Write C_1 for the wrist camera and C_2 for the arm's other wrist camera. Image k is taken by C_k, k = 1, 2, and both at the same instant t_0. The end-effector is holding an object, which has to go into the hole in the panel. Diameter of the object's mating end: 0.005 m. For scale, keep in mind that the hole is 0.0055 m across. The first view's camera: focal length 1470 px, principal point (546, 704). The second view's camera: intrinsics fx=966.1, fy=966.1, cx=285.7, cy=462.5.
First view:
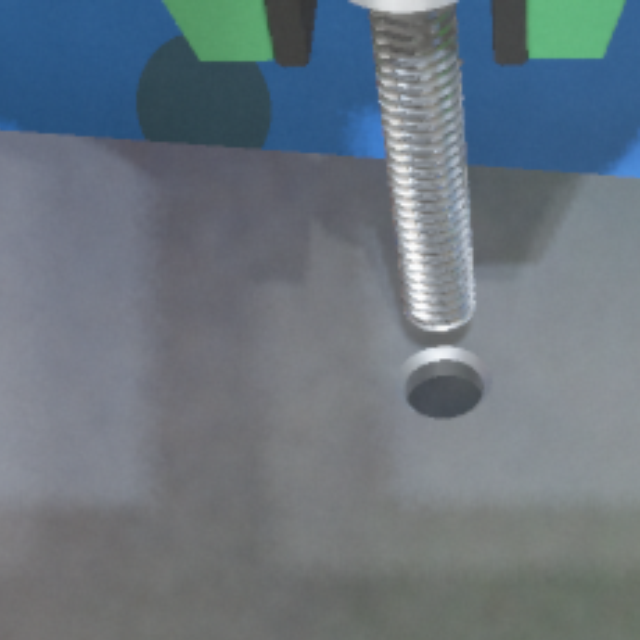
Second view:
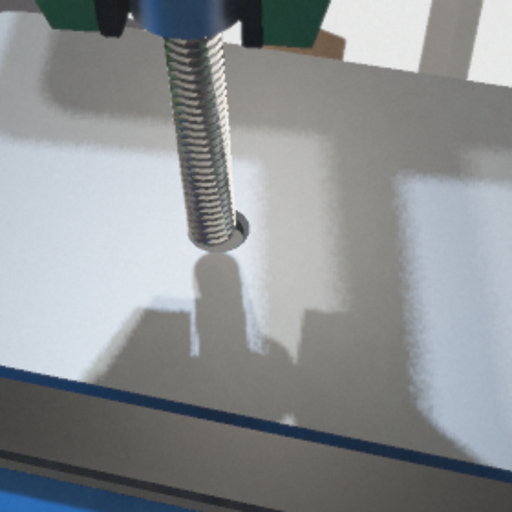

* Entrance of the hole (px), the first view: (443, 382)
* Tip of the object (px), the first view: (439, 307)
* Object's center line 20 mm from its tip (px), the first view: (415, 44)
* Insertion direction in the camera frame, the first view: [0.01, 0.51, 0.86]
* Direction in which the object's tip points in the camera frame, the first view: [0.01, 0.51, 0.86]
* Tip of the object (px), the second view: (211, 229)
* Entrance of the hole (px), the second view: (218, 229)
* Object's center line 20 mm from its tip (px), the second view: (194, 58)
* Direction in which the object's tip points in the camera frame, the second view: [0.01, 0.51, 0.86]
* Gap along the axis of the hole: 0.004 m
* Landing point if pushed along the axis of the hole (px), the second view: (214, 254)
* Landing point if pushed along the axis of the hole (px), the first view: (443, 344)
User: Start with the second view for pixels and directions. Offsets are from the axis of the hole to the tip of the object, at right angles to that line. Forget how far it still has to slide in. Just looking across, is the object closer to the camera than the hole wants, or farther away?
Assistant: closer
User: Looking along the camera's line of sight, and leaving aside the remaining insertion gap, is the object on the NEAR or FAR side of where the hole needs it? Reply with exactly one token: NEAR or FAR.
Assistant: NEAR
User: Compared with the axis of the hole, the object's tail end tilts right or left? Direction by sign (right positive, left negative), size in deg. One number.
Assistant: 0
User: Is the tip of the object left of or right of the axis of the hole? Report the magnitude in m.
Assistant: Left, 0.001 m
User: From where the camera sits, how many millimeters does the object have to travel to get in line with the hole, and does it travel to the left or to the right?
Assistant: 1 mm, to the right
